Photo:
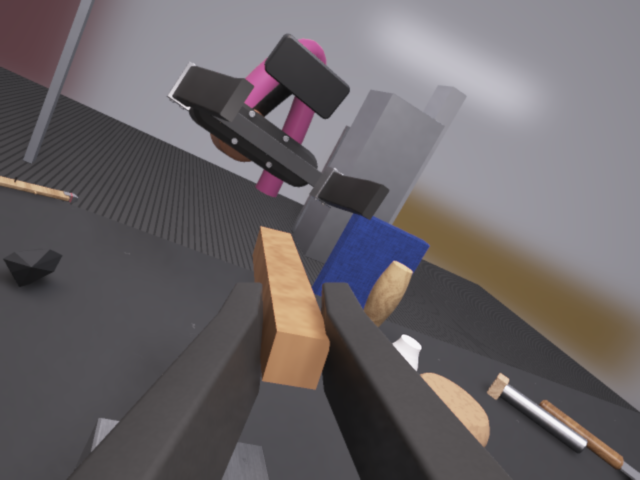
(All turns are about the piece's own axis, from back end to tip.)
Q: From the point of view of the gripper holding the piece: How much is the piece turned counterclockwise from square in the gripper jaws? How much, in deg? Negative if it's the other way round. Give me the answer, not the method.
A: -16
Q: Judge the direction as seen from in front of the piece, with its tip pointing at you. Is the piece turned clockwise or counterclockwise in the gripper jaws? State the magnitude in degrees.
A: counterclockwise, 16 degrees
